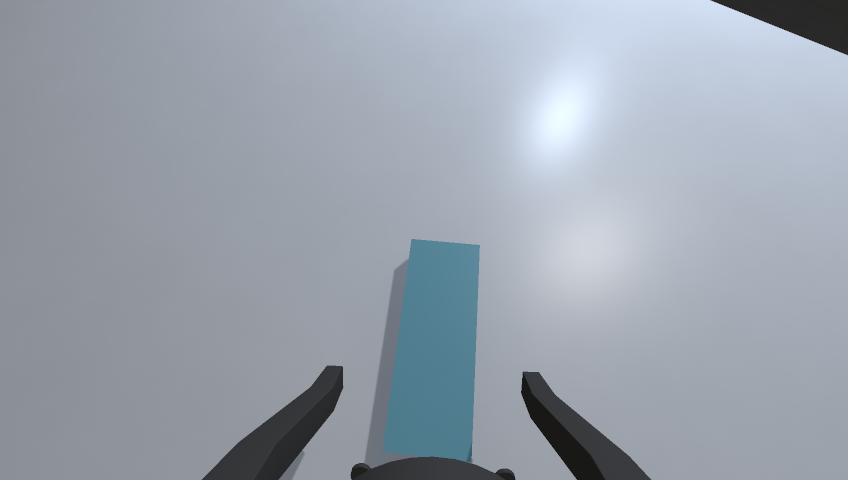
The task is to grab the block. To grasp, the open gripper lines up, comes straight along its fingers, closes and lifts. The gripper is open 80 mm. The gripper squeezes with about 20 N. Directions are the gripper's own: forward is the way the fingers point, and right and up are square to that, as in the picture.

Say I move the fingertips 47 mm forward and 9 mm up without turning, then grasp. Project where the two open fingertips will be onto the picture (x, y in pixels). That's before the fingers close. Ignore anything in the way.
(362, 315) and (503, 319)

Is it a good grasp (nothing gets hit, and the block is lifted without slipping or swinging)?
Yes

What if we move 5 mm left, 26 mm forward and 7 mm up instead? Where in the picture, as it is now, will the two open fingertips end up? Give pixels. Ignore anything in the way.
(343, 336) and (500, 340)

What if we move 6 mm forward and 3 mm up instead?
(345, 363) and (519, 368)

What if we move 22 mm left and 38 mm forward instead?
(319, 337) and (465, 341)
